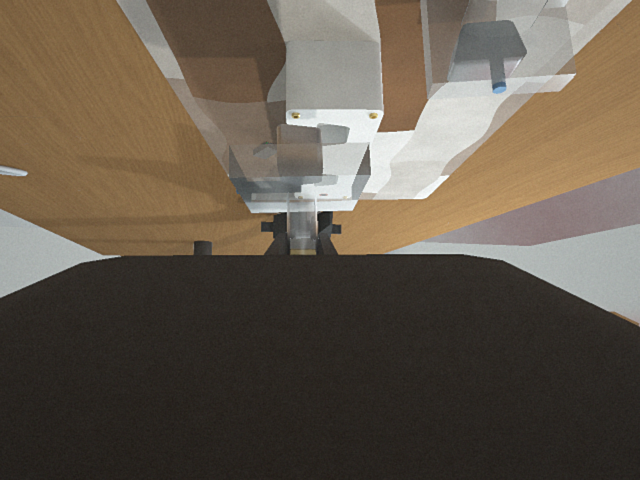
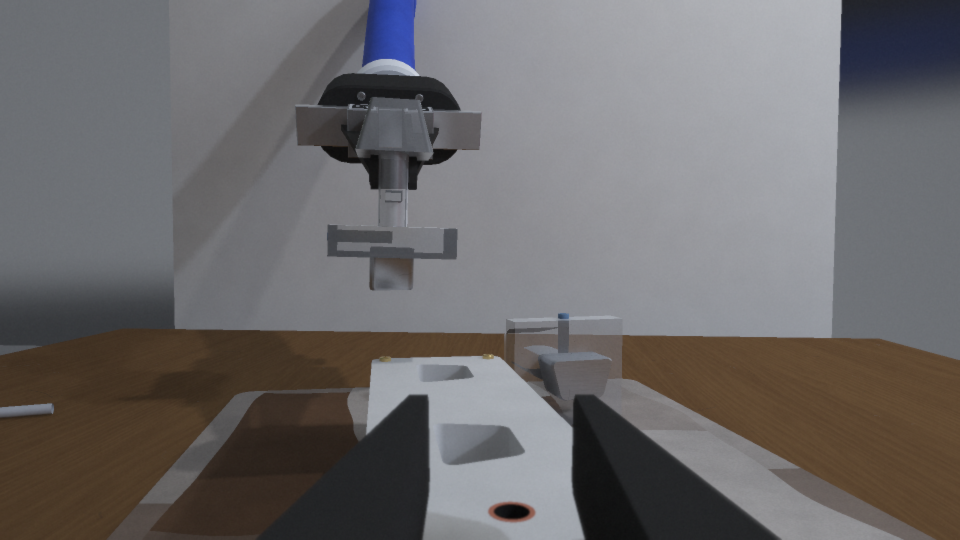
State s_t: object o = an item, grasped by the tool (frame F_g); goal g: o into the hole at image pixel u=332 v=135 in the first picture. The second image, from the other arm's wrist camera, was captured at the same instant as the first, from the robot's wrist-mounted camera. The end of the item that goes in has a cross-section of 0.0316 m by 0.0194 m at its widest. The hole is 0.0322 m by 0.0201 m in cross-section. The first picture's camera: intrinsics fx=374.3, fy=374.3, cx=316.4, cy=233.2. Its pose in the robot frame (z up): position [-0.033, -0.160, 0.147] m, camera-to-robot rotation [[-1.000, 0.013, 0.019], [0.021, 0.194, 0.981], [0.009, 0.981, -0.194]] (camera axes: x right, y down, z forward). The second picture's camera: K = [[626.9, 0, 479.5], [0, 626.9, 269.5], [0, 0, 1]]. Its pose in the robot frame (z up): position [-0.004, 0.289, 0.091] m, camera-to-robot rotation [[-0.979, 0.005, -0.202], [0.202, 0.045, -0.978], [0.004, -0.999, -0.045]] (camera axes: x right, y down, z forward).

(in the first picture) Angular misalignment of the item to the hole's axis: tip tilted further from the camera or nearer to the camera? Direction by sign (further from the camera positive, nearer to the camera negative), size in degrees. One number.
-2
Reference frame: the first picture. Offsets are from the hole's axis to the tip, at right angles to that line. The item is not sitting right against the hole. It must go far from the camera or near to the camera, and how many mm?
Far from the camera, by 56.0 mm.
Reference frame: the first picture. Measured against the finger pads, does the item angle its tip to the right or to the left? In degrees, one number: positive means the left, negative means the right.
1
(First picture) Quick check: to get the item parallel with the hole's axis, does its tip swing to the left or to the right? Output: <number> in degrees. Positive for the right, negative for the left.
1
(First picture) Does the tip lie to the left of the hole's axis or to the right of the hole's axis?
Left
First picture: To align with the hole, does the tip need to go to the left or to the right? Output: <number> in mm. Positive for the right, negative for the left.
17.1
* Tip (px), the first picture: (300, 138)
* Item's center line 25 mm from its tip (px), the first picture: (301, 190)
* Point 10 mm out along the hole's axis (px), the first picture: (332, 150)
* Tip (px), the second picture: (391, 287)
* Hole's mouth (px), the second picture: (444, 372)
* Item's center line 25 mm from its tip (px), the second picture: (392, 232)
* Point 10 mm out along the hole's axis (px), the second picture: (444, 345)
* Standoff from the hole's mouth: 28.3 mm
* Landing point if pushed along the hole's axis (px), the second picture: (391, 348)
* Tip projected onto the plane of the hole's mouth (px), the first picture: (300, 82)
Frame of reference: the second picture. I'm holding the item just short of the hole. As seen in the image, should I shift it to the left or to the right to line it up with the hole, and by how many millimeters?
To the right, 22.0 mm
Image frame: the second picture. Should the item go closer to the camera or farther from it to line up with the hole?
Closer
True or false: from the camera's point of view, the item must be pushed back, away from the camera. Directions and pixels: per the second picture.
False
